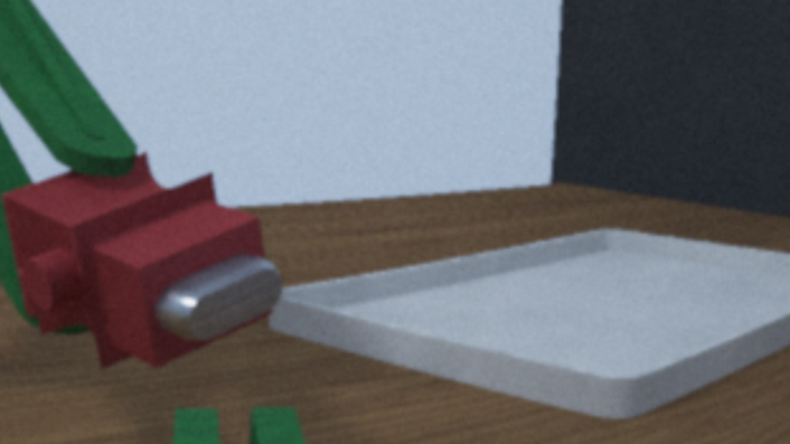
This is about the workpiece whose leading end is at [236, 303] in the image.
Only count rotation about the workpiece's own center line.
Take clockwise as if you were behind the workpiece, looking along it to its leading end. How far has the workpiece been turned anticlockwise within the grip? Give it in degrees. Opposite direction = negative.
-17

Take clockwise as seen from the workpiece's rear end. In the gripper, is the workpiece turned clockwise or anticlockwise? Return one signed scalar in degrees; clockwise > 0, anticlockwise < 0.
17

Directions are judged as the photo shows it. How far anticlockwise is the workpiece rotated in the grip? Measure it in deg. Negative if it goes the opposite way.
17
